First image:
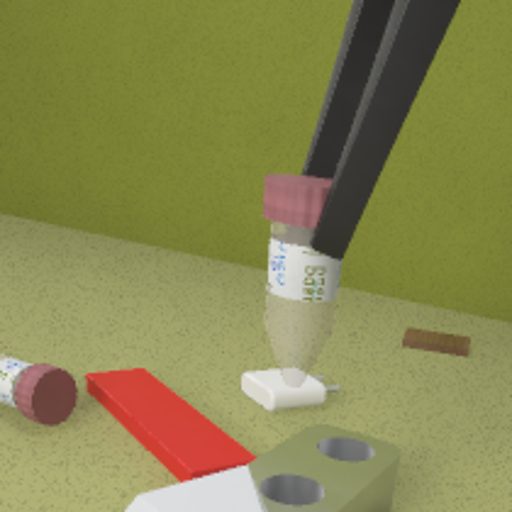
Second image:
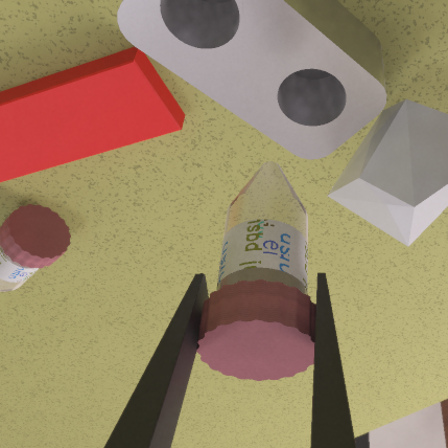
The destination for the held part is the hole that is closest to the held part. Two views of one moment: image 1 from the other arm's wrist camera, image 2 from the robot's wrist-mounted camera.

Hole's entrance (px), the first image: (292, 489)
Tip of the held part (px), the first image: (293, 384)
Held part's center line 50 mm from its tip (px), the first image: (307, 239)
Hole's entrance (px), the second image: (311, 98)
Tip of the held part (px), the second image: (271, 168)
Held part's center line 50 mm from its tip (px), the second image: (262, 295)
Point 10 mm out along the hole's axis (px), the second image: (311, 116)
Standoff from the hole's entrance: 0.037 m
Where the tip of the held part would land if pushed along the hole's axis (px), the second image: (277, 98)
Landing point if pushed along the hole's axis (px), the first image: (285, 474)
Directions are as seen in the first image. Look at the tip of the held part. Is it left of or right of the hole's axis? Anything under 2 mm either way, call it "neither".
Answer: Left
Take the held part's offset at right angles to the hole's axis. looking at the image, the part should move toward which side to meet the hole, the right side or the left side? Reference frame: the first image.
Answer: the right side
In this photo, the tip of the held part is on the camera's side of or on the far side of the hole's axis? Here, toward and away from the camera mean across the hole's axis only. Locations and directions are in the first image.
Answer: Far side
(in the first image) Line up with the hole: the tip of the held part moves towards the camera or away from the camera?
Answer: Towards
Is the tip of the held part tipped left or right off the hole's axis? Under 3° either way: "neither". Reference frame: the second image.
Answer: neither
